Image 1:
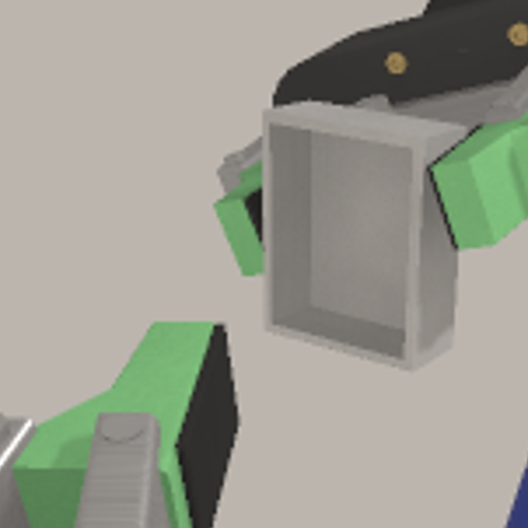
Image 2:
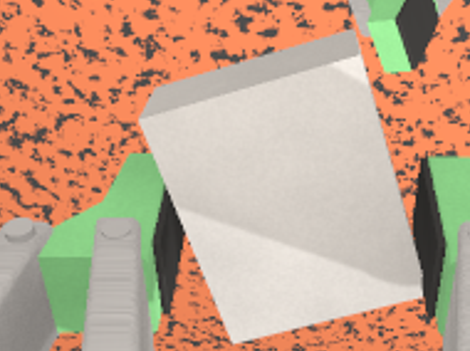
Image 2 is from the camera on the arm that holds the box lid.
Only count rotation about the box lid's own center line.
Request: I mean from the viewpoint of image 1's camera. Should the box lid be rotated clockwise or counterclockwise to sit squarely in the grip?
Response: Counterclockwise
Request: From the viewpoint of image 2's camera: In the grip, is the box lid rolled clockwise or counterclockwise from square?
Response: Counterclockwise
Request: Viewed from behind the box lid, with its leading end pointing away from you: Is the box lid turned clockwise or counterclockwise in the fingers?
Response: Counterclockwise
